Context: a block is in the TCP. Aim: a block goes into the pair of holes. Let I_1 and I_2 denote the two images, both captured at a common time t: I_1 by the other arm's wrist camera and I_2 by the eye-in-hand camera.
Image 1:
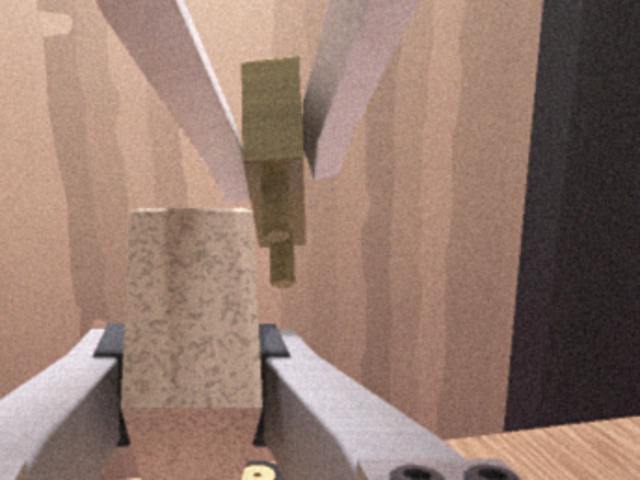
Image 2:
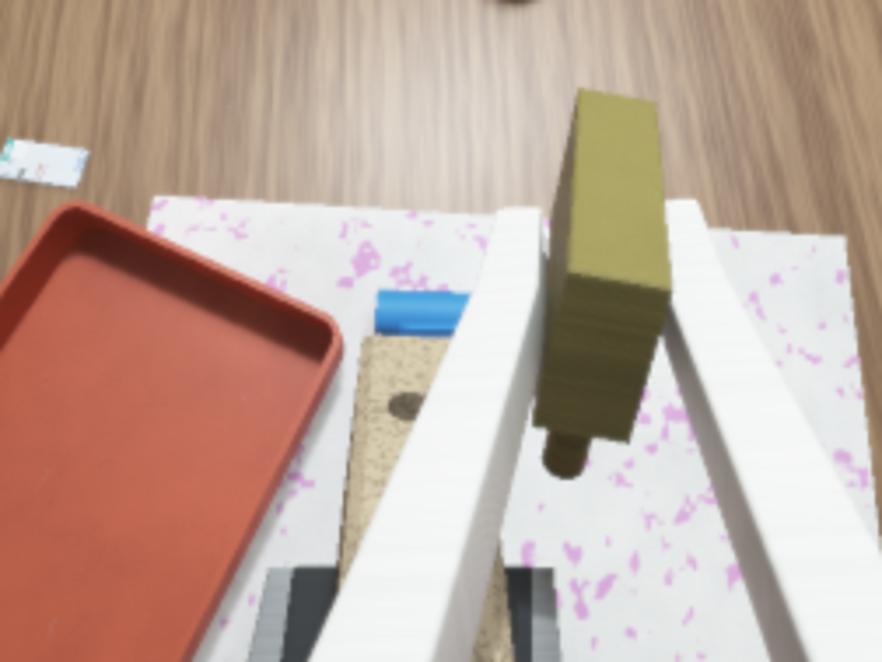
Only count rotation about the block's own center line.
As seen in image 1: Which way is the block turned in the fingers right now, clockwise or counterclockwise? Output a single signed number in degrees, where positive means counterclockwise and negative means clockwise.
+2.2
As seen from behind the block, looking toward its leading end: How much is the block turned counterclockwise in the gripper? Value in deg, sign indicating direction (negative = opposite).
-2.2
